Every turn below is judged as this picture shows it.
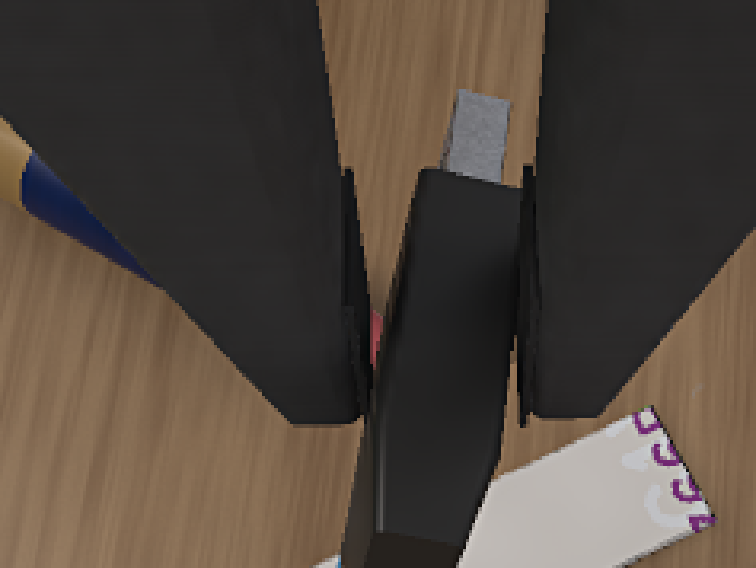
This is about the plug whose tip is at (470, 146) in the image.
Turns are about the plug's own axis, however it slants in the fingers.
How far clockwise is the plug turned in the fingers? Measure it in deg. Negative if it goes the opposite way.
12
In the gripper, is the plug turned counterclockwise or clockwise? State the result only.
Clockwise
